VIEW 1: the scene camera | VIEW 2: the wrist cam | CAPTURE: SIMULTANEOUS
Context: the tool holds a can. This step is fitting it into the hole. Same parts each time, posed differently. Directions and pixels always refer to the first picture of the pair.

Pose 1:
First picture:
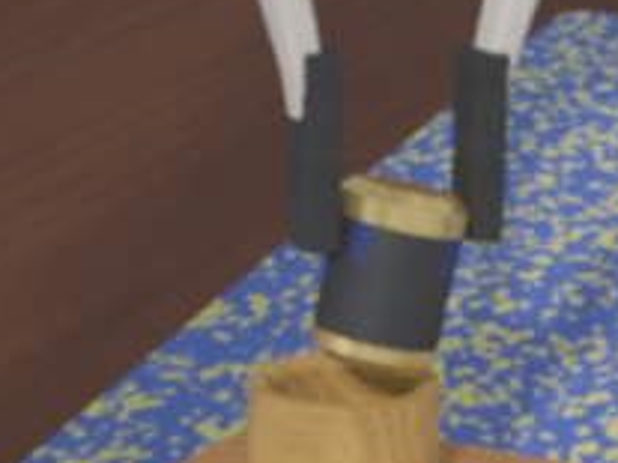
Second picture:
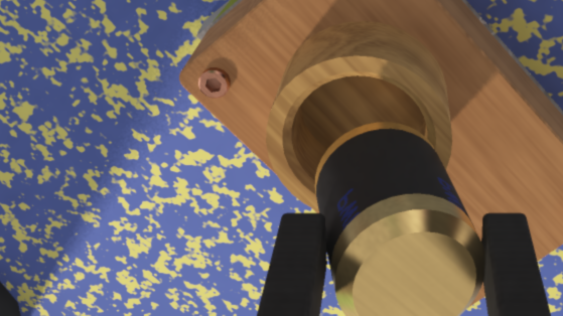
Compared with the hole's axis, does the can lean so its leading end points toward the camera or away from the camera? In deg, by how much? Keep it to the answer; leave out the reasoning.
5 deg toward
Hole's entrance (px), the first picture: (345, 379)

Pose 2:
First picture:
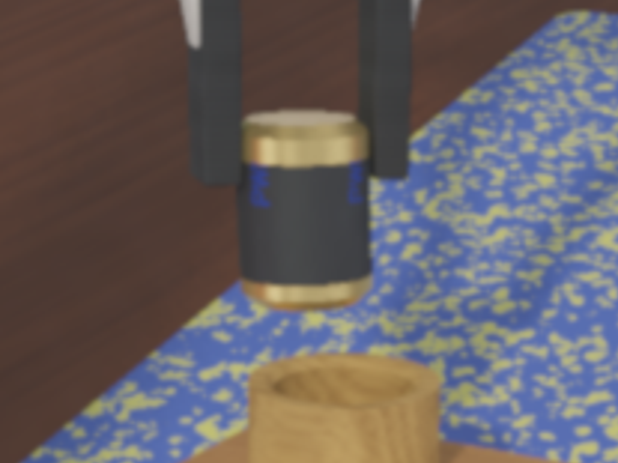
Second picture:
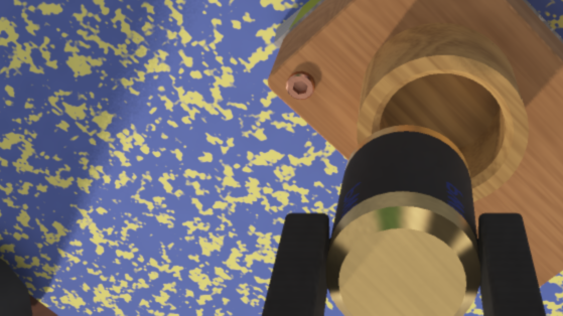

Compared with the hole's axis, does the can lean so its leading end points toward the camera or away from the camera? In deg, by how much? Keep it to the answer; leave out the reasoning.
3 deg toward
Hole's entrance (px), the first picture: (345, 379)

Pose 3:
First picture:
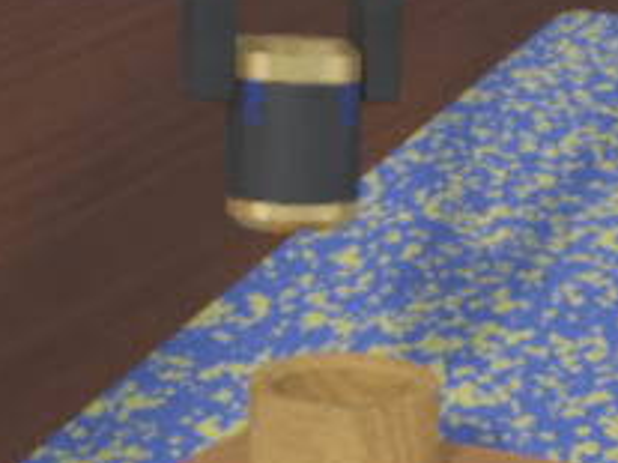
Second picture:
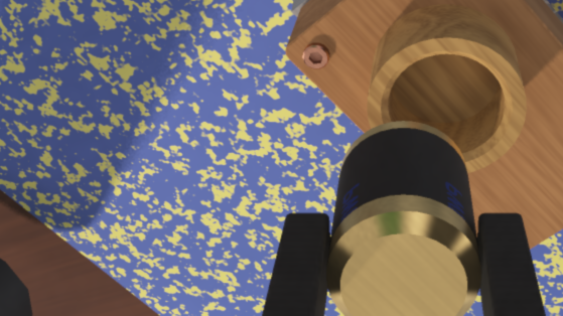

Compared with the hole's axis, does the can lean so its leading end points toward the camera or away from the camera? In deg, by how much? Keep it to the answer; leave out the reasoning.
4 deg toward
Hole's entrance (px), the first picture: (345, 379)

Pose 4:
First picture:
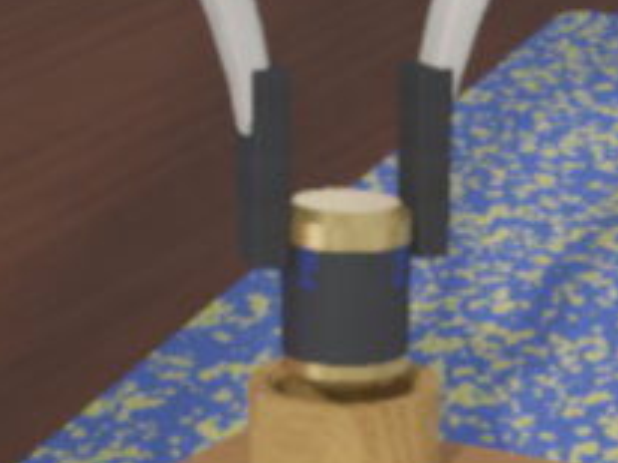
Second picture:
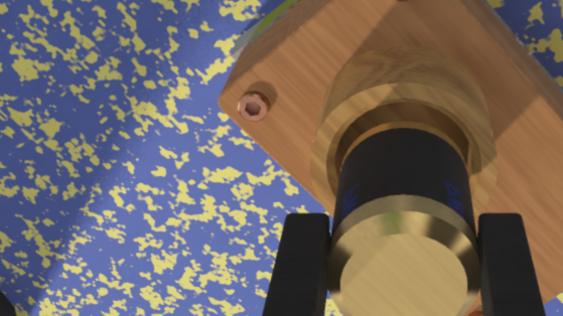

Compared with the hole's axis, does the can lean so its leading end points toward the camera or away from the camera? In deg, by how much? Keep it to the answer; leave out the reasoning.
0 deg
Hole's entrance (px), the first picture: (345, 379)
